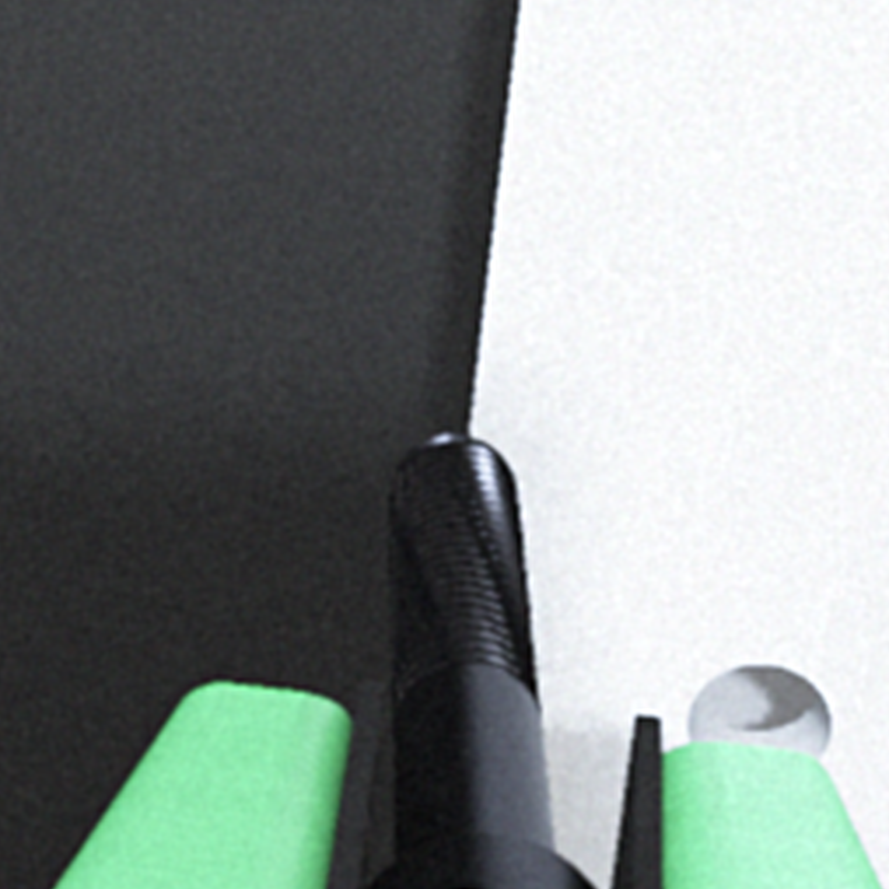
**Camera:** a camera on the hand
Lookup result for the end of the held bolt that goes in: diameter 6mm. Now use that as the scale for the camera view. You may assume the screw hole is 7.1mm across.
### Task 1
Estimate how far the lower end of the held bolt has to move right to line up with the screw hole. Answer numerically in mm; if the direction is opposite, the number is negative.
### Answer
14.5
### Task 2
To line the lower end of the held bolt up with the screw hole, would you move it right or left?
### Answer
right
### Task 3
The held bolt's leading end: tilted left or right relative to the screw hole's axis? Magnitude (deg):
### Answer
5° left
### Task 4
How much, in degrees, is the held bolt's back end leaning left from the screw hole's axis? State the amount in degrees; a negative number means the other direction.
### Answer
-5
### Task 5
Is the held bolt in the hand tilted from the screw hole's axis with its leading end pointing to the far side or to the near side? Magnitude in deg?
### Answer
4° to the far side
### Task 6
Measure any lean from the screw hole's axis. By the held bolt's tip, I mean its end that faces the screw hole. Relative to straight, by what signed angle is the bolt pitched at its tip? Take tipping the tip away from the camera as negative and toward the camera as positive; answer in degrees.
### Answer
-4°
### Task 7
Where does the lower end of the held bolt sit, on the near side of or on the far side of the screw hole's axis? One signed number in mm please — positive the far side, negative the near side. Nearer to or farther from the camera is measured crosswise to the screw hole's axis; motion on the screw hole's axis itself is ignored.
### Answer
-15.1
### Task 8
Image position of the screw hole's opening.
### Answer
x=759, y=725
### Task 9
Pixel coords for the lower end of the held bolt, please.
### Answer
x=453, y=490
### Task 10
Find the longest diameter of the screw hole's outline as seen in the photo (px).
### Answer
147
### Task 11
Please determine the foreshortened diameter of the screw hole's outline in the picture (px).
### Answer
124
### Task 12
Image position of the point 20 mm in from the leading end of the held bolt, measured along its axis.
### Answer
x=466, y=700
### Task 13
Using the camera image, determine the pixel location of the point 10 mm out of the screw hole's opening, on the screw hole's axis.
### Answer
x=767, y=843
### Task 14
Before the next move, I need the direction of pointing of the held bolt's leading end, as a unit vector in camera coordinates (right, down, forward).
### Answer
[0.00, -0.35, 0.94]
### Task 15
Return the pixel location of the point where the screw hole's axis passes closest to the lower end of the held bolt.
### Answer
x=763, y=782
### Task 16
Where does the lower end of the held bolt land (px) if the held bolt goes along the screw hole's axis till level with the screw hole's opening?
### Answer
x=459, y=441
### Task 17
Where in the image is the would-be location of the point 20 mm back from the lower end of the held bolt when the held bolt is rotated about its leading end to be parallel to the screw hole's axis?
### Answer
x=425, y=727
